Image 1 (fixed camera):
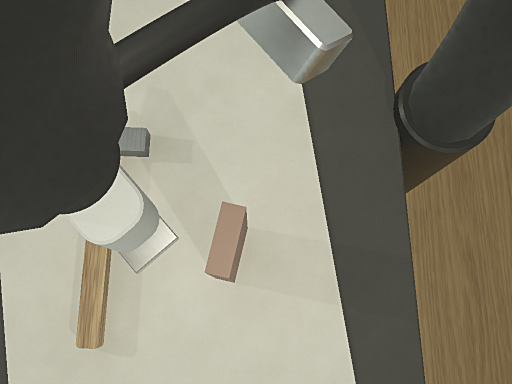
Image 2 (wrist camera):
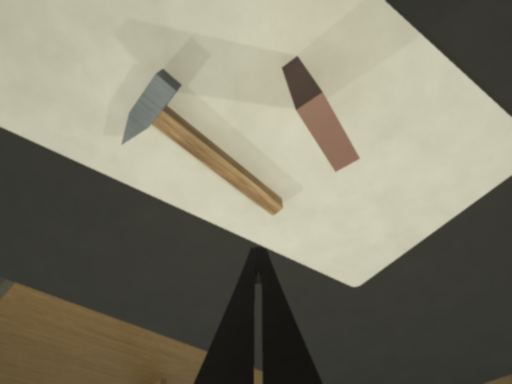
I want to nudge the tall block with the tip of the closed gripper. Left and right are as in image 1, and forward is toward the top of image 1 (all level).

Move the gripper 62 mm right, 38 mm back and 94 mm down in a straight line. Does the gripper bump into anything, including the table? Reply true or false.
true
